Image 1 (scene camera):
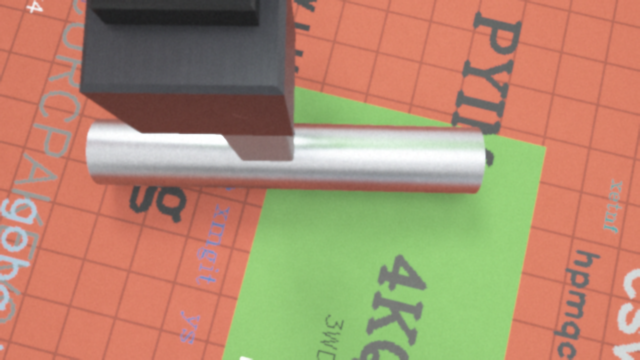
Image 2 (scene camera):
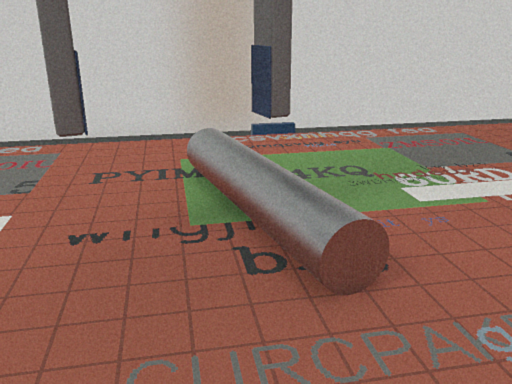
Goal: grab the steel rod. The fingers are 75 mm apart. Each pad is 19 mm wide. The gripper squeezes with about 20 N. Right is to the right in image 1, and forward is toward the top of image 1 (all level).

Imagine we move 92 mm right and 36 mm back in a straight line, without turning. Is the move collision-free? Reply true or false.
true
